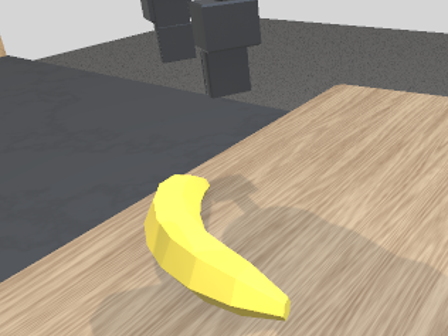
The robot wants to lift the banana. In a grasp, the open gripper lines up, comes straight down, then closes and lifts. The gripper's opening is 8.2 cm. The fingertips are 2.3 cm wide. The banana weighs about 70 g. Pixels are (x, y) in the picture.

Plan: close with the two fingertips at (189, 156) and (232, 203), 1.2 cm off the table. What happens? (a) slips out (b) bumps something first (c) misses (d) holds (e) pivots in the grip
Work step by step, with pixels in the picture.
Way in: clear.
The fingers overlap it by 0.7 cm from their tips.
They meet a corner or a slope.
That's too steep for friction to hold.
Answer: a
